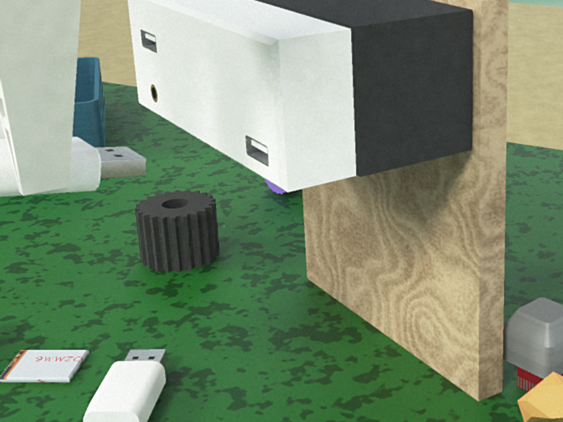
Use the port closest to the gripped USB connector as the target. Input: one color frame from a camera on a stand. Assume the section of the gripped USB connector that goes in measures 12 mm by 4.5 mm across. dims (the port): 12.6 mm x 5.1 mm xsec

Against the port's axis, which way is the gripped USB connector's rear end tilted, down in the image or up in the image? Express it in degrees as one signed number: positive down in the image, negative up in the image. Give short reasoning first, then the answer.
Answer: Tip at (136, 161)
30 mm back along its center line: (8, 166)
If it were straight, that would be at (7, 187)
The difference has a component of 19.5 px up in the image
At about 4.44 px/mm, that's 19.5 / 4.44 = 4.4 mm
Its rear end leans asin(4.4 / 30) = 8° that way, so its tip points down in the image
So: -8

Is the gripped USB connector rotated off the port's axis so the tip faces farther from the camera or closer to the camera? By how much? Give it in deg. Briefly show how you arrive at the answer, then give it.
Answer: If it were straight, the gripped USB connector would be seen about 73° from end-on
It's seen about 67° from end-on
Its rear end leans 73 - 67 = 6° closer to the camera, so its tip points farther from the camera
So: Farther, 6°

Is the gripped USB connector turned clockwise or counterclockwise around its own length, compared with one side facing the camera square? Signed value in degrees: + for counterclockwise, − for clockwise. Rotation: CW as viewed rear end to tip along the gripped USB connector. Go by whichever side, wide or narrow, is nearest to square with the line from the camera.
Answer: -16

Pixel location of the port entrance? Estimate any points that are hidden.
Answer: (257, 150)

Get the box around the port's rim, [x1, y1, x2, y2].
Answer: [245, 135, 268, 166]

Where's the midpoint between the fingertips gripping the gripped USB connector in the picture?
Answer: (33, 175)

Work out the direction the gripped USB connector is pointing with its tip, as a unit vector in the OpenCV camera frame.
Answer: [0.78, -0.05, 0.63]
